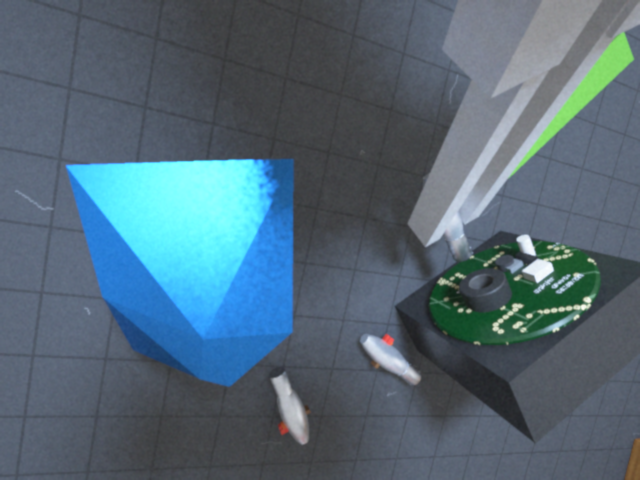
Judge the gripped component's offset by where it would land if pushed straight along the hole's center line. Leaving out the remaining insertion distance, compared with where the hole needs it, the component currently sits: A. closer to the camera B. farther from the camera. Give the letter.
B

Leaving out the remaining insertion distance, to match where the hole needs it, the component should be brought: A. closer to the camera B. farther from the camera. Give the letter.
A

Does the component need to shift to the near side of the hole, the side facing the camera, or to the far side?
near

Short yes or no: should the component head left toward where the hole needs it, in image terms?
No

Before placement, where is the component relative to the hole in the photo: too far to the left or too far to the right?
It's too far to the left.

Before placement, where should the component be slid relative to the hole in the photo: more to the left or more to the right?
It should be slid more to the right.
